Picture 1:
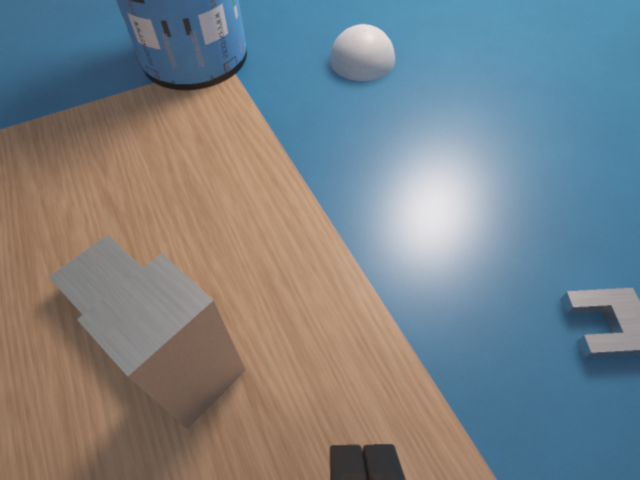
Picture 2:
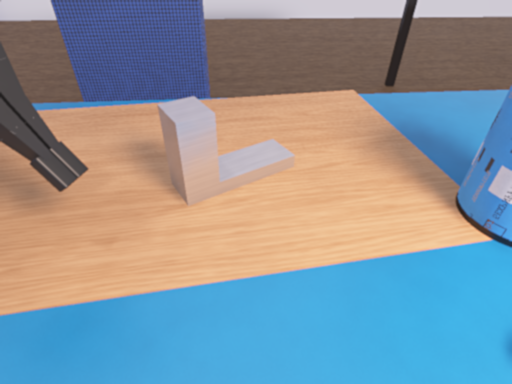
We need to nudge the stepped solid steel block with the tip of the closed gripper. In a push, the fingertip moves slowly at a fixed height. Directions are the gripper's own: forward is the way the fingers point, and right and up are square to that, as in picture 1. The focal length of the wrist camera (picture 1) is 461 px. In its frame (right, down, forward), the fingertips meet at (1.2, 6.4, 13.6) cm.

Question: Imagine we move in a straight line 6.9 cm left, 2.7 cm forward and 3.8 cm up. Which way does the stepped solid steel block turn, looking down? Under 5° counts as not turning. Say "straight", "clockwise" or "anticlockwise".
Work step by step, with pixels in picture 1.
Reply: The push goes from (362, 457) to (157, 317).
In picture 1, it goes mostly left.
The center of mass is at (157, 332). Projected to the push's height, it's at (138, 307).
The push's line passes through the center of mass.
Pushing left, through the center of mass, slides it with almost no turn.
Answer: straight
